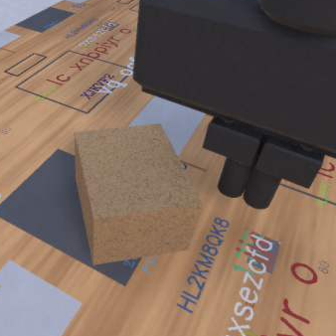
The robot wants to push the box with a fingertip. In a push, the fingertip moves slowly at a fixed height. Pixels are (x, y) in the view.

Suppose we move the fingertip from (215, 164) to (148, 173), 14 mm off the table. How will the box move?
It slides, and turns counterclockwise by about 25° (seen from above).
